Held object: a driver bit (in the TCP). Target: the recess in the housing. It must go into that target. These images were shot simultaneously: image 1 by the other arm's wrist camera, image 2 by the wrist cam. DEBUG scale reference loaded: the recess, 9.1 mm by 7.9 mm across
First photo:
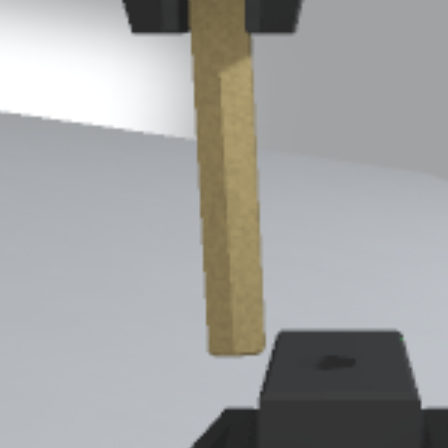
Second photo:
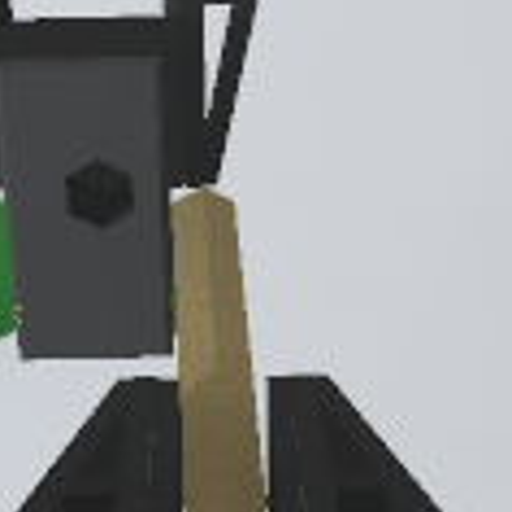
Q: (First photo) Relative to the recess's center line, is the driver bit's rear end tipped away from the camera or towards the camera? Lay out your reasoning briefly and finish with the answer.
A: If it were straight, the driver bit would be seen about 77° from end-on
It's seen about 83° from end-on
Its rear end leans 83 - 77 = 6° away from the camera, so its tip points towards the camera
Answer: away

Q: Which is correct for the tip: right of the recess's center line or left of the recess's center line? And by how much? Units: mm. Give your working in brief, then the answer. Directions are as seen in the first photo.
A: Tip at (237, 353), recess at (326, 362)
Gap along the axis ≈ 0.5 mm
Pushed straight in, it lands at (237, 357)
Its miss has a component of 88.4 px left
Scale that way ≈ 7.37 px/mm
Offset = 88.4 / 7.37 = 12.0 mm
Answer: 12.0 mm left

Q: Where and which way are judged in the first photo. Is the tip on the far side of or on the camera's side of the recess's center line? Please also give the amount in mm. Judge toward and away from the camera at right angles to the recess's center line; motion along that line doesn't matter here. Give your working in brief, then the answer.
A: The first photo: tip at (237, 353), recess at (326, 362)
The second photo: tip at (203, 215), recess at (100, 195)
Let g be the gap along the axis, d the offset away from the first photo's camera, and s the offset to the right in the first photo
s ≈ -12.0 mm
In the first photo it looks 1.2 mm out along the axis: 0.97 g + 0.23 d + 0.01 s = 1.2
In the second photo it looks 0.6 mm out along the axis: 0.41 g + 0.89 d + 0.22 s = 0.6
Solving: g = 0.6 mm, d = 3.4 mm
Answer: 3.4 mm to the far side

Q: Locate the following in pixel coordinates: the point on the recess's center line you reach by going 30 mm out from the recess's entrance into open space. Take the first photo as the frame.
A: (325, 131)

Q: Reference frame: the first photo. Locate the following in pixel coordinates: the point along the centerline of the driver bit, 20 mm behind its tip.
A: (230, 205)

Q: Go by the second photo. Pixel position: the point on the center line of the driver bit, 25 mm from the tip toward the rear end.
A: (211, 336)

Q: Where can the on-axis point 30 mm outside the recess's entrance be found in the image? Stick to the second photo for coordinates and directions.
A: (82, 314)

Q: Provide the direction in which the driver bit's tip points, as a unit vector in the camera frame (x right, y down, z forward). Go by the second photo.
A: [-0.03, -0.59, 0.81]

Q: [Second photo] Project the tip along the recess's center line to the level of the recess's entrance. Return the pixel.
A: (203, 213)
